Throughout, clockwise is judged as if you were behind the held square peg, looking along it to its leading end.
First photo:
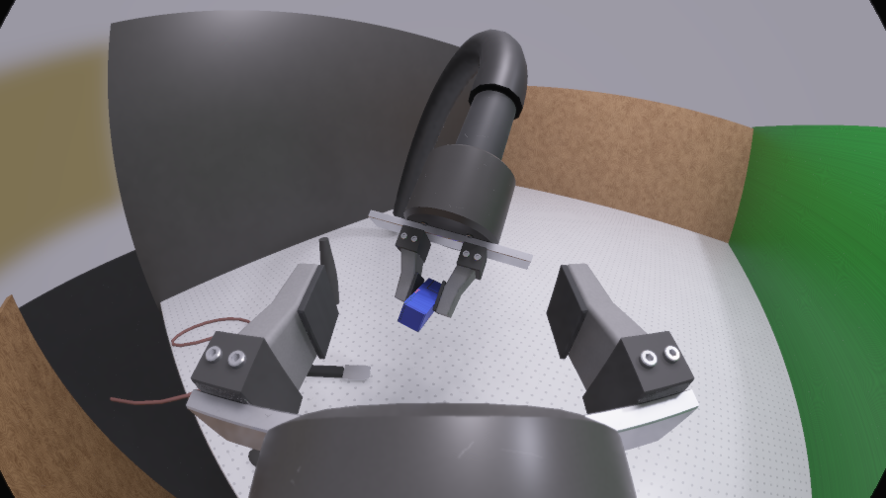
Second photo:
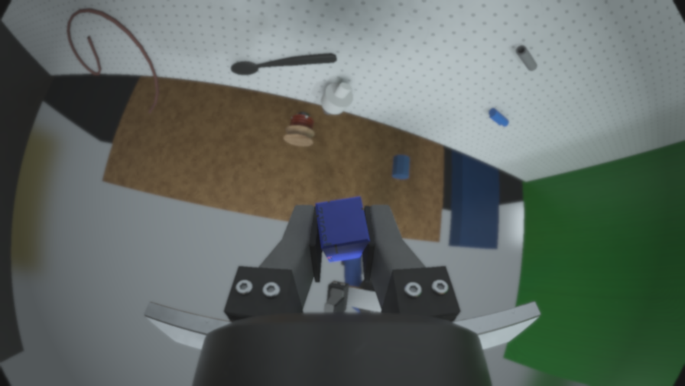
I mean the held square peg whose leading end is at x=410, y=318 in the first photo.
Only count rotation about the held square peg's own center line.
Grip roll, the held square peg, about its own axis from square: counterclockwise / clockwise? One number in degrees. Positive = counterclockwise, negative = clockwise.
+9
